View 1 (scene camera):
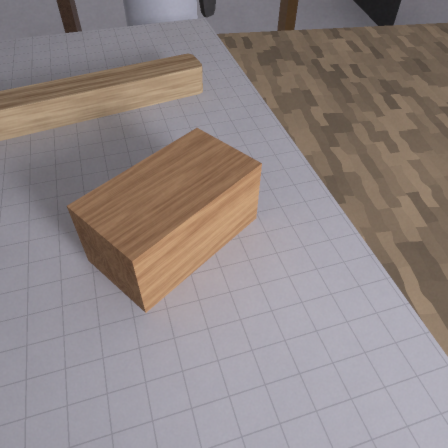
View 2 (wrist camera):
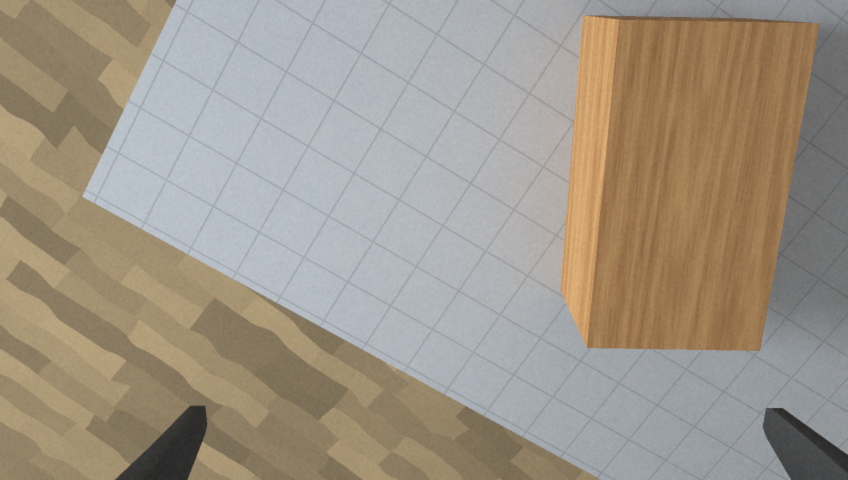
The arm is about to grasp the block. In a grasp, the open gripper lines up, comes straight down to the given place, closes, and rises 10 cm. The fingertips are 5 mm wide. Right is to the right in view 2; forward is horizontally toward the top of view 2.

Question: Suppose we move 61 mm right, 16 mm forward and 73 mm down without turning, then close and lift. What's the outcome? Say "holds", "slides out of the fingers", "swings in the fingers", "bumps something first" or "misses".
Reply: misses

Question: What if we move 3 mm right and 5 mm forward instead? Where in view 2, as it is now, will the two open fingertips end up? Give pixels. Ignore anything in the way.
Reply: (221, 386) and (787, 389)

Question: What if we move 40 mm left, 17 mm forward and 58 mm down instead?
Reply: (102, 219) and (497, 220)

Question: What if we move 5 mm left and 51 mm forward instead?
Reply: (137, 107) and (781, 110)
